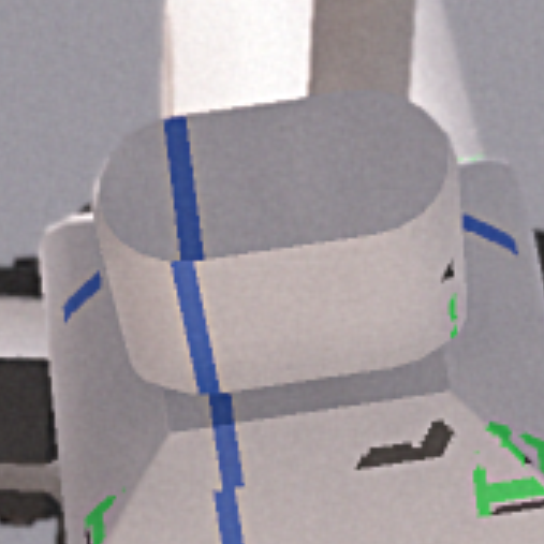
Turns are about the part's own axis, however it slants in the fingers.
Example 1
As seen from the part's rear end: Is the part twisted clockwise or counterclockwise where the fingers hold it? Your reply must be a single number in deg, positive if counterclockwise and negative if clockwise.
-11
